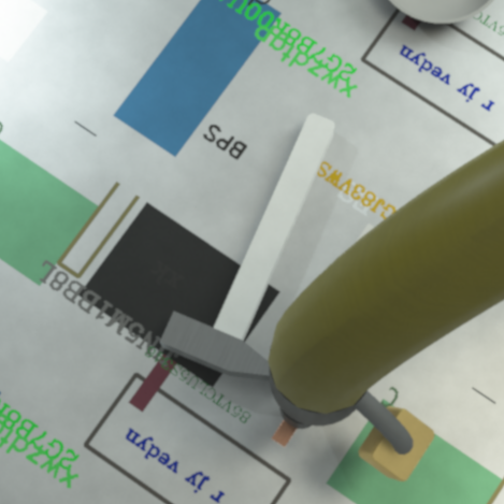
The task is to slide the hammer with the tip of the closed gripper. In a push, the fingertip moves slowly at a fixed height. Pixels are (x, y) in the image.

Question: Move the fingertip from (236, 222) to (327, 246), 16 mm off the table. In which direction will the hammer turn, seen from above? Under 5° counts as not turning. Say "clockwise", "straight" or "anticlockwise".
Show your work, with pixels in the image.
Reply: In the image, it goes mostly right.
The center of mass is at (223, 335).
The push's line passes above the center of mass.
Pushing right, above the center of mass, turns it clockwise.
Answer: clockwise
